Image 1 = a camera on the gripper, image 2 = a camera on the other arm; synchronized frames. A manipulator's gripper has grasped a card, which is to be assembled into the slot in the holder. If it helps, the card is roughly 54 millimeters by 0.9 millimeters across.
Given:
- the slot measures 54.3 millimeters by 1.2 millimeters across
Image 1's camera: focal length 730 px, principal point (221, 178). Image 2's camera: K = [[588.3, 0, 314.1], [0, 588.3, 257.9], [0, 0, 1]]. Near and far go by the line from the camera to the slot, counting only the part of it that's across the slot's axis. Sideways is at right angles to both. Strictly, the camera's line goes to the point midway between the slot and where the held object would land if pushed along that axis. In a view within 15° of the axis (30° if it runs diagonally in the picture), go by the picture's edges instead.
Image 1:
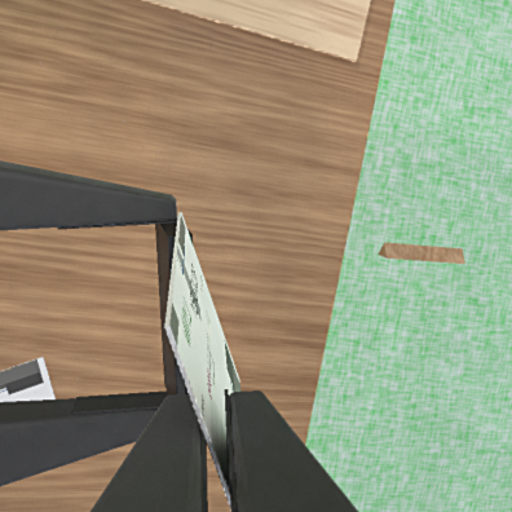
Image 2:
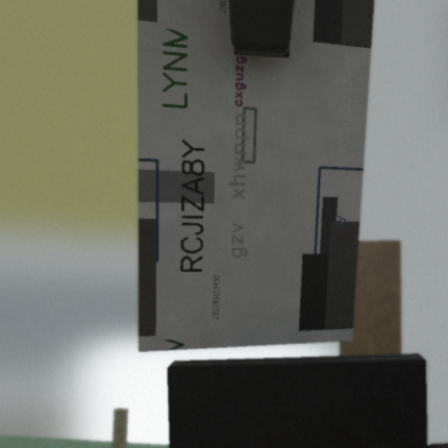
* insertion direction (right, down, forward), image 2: [0.02, 1.00, 0.03]

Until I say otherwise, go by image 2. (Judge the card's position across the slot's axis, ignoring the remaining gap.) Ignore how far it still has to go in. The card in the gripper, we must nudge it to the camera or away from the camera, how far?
To the camera, 8 mm.

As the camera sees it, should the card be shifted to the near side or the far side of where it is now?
the near side
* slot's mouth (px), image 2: (297, 359)
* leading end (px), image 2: (250, 346)
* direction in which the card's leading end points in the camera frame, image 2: [-0.05, 0.98, 0.18]
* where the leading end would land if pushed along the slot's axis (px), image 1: (208, 295)

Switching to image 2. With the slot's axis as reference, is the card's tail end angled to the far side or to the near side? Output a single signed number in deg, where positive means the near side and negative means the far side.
9.1

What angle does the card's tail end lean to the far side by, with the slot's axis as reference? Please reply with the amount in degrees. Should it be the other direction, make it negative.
-9.1
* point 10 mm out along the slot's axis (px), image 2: (296, 317)
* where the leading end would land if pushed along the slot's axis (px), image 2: (251, 354)
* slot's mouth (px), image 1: (185, 336)

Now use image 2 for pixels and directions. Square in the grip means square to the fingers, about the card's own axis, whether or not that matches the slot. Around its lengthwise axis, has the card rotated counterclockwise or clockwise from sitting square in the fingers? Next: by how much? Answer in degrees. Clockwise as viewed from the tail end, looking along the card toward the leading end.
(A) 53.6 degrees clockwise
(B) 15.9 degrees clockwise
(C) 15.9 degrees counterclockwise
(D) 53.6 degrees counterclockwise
C
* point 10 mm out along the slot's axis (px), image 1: (190, 347)
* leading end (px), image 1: (209, 297)

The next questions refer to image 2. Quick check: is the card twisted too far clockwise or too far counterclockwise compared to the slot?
counterclockwise

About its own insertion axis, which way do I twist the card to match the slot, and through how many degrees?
Clockwise, through 15.9 degrees.
